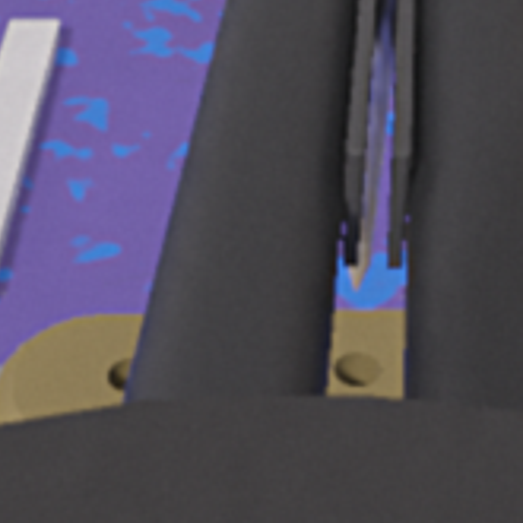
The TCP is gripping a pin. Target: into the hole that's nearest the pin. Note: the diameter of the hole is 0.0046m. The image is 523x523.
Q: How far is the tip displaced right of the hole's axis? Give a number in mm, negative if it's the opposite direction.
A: -1
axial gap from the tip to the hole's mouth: 4 mm
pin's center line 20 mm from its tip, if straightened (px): (364,117)
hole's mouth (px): (357,369)
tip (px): (355,290)
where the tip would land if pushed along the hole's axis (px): (354,322)
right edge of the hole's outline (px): (381,370)
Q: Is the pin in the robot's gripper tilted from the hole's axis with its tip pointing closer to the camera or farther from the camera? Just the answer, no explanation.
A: farther
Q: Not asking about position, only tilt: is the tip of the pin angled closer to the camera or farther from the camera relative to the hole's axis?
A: farther
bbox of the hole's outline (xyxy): [333, 352, 381, 386]
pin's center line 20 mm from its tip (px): (375,123)
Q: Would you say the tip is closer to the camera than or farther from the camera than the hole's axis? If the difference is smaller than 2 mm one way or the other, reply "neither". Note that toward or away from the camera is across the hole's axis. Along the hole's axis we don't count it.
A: farther
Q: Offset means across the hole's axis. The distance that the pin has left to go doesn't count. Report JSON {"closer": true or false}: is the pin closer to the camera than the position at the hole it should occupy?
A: {"closer": false}
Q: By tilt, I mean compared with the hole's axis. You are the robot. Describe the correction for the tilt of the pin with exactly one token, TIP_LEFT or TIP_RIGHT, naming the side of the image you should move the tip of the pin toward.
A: TIP_RIGHT
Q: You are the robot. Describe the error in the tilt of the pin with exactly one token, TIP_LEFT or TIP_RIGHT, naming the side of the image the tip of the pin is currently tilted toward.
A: TIP_LEFT
